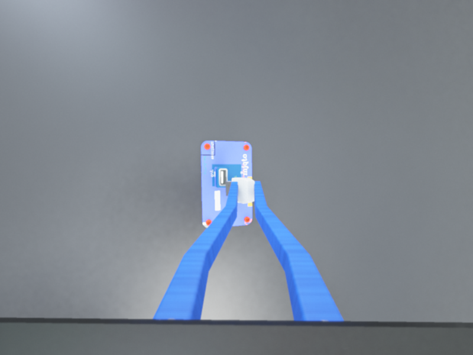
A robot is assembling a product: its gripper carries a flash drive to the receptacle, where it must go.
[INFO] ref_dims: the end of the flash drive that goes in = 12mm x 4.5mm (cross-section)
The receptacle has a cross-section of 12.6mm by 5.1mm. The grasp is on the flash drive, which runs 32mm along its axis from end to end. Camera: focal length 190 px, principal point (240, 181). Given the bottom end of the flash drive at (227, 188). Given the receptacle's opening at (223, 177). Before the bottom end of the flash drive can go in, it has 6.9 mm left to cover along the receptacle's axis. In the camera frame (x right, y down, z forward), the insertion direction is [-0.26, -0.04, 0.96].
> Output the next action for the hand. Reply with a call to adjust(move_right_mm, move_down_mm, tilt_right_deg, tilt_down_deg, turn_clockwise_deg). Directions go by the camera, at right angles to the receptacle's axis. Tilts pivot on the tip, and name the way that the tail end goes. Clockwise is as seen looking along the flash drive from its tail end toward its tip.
adjust(-2.5, -8.9, -18, 1, 0)

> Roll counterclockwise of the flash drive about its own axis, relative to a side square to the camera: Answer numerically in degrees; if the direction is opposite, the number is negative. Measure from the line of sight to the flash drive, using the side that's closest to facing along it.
9

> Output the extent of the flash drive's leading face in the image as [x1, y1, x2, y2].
[225, 181, 230, 196]

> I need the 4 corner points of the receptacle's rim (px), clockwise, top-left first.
(220, 169), (226, 169), (226, 184), (220, 184)

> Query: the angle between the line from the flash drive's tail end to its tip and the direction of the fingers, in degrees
43°

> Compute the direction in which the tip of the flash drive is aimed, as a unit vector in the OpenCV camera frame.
[-0.55, -0.03, 0.84]

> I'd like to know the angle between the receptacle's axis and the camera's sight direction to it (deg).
10°

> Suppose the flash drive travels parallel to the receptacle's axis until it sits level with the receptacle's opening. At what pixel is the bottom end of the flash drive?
(226, 187)

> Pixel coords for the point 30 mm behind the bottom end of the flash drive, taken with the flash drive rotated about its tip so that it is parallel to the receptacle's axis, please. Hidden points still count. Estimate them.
(236, 192)

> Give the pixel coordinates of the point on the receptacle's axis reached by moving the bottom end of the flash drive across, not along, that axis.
(224, 177)

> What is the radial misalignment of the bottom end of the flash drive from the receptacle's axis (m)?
0.0093 m
